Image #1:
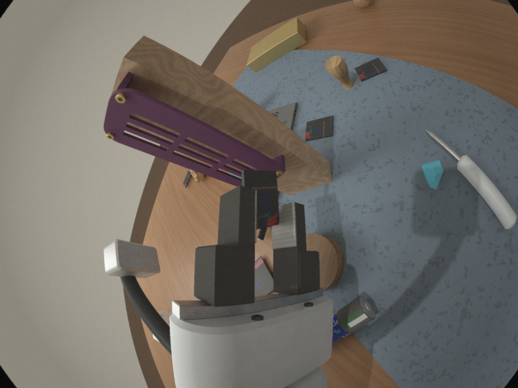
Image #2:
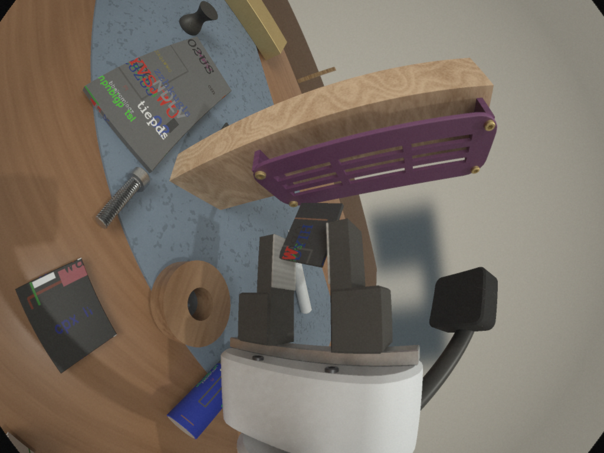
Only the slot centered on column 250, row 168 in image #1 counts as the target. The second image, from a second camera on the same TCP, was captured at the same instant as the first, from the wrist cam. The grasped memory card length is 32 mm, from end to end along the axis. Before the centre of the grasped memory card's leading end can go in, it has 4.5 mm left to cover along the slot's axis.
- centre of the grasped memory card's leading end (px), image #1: [259, 170]
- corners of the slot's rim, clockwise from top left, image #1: [230, 161], [235, 158], [267, 174], [262, 176]
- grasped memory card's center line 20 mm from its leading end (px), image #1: [262, 206]
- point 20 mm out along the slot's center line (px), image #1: [249, 200]
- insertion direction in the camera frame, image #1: [0.00, -0.93, 0.37]
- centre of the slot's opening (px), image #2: [315, 188]
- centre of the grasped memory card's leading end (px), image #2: [321, 203]
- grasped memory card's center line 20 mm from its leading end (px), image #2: [308, 239]
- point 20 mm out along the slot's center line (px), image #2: [316, 228]
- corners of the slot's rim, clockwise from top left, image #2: [289, 192], [340, 180], [343, 185], [293, 196]
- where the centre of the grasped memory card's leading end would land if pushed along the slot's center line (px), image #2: [321, 196]
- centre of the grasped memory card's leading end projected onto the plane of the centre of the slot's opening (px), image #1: [260, 163]
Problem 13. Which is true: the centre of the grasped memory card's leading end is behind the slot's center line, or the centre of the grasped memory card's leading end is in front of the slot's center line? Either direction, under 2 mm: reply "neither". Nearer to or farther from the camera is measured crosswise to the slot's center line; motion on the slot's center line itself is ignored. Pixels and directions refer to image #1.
in front
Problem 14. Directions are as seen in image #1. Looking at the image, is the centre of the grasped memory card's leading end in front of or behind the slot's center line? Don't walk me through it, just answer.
in front
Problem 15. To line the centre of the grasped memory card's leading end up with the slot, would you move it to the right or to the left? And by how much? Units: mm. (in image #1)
5.6 mm left
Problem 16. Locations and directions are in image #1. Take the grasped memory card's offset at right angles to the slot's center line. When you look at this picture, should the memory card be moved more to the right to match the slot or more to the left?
left
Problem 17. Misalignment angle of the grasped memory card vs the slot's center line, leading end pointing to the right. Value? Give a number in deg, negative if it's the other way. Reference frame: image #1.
-4.3
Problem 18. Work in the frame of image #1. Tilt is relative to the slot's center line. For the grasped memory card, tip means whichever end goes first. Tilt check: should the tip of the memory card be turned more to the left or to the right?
right
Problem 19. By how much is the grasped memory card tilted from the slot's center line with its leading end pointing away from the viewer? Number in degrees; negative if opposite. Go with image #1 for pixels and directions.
-20.4
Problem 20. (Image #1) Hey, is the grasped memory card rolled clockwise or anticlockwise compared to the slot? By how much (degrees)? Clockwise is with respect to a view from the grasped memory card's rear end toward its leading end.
6.1° anticlockwise
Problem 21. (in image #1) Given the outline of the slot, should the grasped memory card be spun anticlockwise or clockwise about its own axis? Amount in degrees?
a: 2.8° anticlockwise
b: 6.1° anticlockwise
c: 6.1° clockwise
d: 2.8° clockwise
c
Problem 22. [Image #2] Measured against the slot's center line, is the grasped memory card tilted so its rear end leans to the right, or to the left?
left
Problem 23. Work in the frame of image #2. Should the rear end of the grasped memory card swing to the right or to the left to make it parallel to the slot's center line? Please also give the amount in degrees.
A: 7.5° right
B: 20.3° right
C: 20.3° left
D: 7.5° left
B
